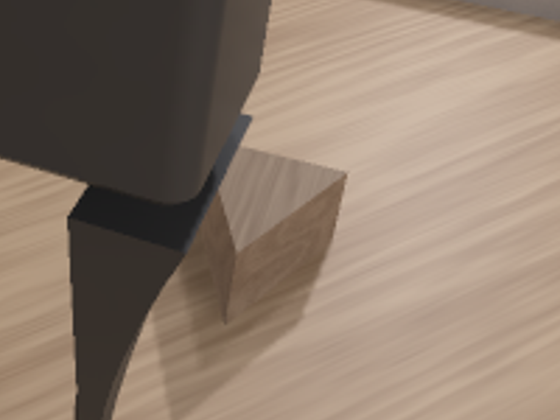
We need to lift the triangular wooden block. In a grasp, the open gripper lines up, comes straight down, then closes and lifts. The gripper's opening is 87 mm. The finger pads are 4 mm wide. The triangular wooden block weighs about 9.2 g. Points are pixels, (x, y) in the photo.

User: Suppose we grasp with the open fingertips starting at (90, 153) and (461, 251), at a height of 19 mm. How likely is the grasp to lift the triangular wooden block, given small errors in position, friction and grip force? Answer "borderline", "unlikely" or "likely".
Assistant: likely
